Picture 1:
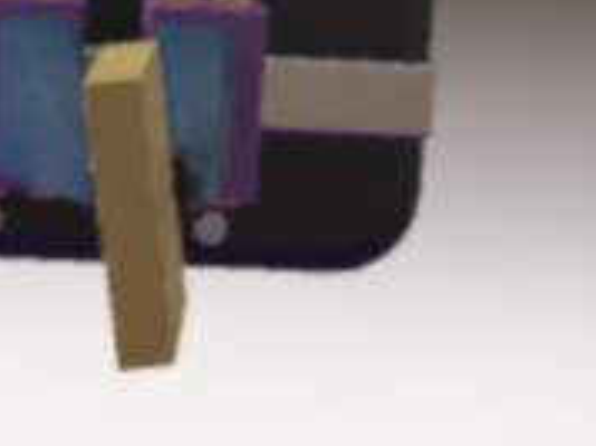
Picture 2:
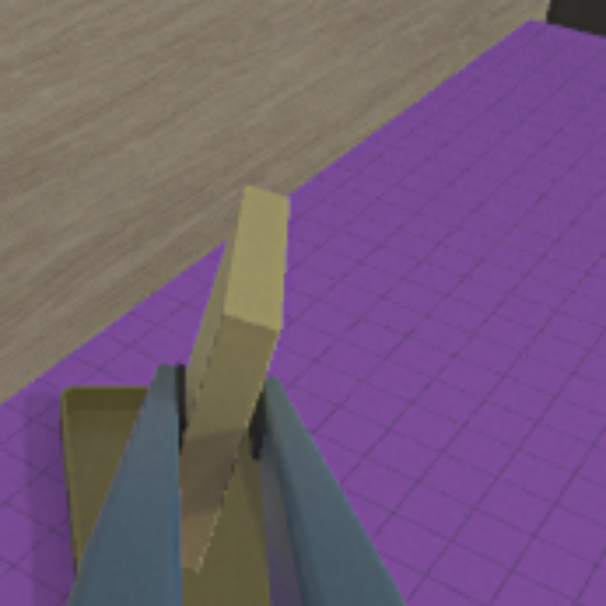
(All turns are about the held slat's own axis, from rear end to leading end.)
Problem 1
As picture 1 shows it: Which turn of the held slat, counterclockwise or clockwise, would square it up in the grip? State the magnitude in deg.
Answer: Clockwise, 9.9°

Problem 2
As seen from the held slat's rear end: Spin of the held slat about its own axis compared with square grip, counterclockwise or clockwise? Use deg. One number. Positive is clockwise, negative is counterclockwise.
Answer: 9.9

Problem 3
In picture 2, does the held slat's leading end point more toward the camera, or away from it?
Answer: Away
